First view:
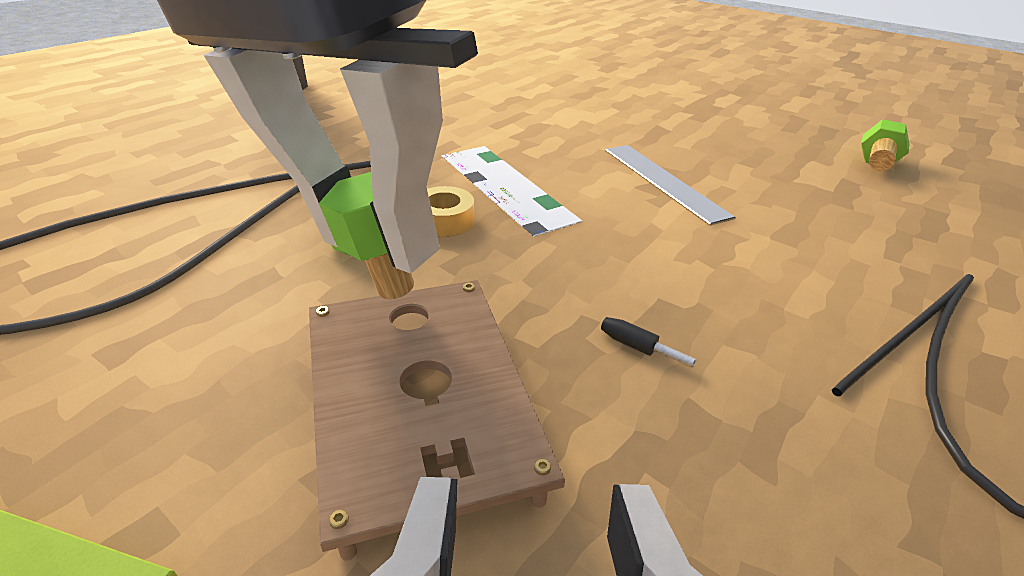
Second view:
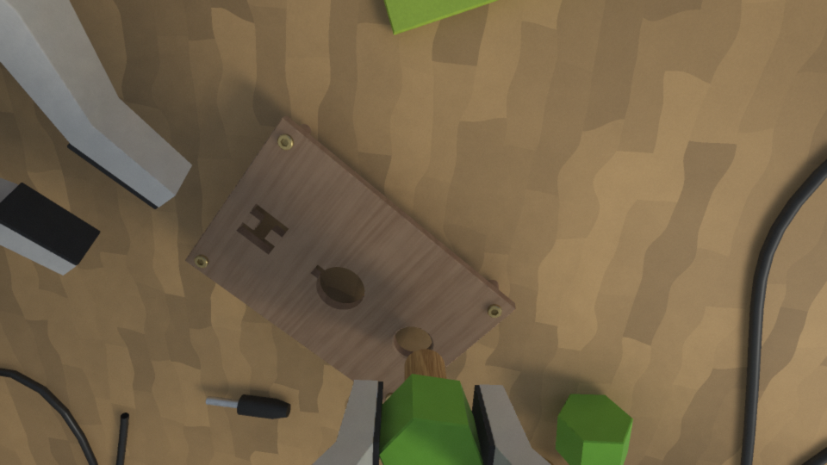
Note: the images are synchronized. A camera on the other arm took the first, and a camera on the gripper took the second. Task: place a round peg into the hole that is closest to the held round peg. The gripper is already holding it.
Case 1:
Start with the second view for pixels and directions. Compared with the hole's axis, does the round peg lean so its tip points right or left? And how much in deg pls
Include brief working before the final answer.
Tip at (424, 366)
30 mm back along its center line: (428, 424)
If it were straight, that would be at (415, 433)
The difference has a component of 11.9 px right
At about 3.3 px/mm, that's 11.9 / 3.3 = 3.6 mm
Its rear end leans asin(3.6 / 30) = 7° that way, so its tip points left
Answer: 7° left
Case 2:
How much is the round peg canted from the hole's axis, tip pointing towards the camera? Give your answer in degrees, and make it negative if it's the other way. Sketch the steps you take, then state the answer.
If it were straight, the round peg would be seen about 41° from end-on
It's seen about 34° from end-on
Its rear end leans 41 - 34 = 7° towards the camera, so its tip points away from the camera
Answer: -7
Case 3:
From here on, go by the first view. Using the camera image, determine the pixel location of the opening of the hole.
(409, 316)
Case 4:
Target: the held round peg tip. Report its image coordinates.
(396, 287)
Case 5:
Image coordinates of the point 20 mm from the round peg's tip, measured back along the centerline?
(381, 246)
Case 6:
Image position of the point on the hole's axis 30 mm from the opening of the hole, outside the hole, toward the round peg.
(403, 255)
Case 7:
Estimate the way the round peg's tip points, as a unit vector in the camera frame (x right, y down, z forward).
[0.15, 0.76, 0.63]
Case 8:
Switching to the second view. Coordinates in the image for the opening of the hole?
(412, 343)
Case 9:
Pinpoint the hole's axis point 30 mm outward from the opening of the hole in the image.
(401, 400)
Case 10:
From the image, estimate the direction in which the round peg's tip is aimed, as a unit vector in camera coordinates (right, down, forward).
[-0.01, -0.29, 0.96]
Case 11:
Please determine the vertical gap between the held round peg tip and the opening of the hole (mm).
12.4
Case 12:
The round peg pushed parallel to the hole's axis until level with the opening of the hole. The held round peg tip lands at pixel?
(427, 345)
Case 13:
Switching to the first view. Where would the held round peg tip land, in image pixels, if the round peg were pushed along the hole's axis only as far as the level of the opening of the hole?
(398, 311)
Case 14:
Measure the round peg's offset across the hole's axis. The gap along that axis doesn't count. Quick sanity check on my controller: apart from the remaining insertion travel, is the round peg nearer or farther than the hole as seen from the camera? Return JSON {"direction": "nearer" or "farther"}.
{"direction": "farther"}
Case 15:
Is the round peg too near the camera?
No
